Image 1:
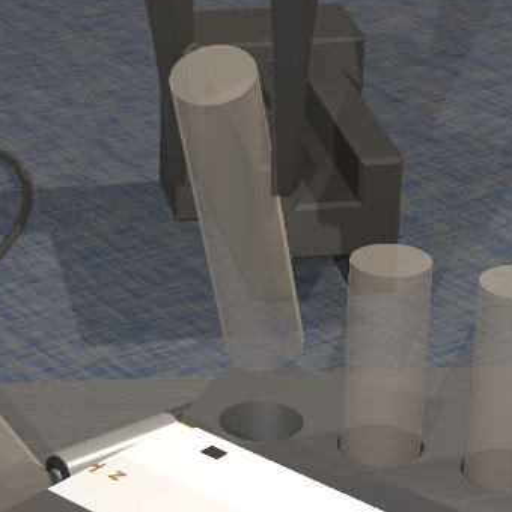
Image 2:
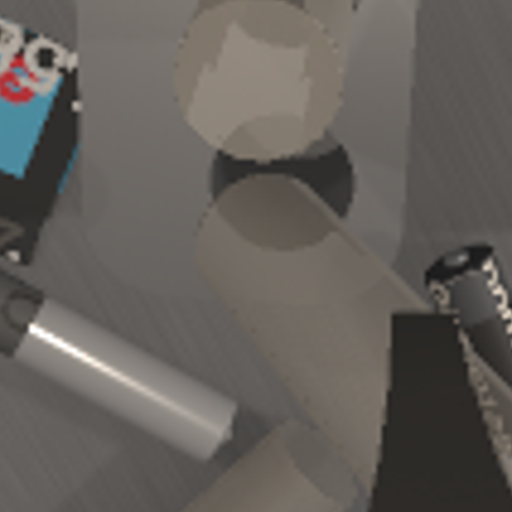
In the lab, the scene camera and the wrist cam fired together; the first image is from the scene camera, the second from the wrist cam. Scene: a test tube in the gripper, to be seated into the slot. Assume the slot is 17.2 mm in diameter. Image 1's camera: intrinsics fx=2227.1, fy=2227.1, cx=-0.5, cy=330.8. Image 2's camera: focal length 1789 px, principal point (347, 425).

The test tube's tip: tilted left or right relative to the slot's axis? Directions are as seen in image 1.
right
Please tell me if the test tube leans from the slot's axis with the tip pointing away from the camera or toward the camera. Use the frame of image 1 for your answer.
away
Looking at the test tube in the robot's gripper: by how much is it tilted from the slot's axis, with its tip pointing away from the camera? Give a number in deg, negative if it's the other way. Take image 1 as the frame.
22.8
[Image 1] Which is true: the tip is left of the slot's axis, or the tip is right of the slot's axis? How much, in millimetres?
0 mm
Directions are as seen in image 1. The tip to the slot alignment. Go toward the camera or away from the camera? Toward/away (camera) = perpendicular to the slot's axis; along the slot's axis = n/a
toward
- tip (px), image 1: (265, 344)
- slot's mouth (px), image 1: (261, 420)
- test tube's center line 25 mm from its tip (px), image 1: (248, 259)
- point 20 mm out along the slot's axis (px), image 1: (263, 332)
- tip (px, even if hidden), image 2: (259, 236)
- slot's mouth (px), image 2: (282, 183)
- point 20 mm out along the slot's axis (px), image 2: (269, 248)
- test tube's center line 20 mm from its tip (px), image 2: (324, 311)
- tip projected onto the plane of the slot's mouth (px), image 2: (270, 183)
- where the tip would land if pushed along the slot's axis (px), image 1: (263, 417)
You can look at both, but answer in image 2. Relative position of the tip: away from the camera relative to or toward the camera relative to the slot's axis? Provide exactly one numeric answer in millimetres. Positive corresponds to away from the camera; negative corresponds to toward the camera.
0
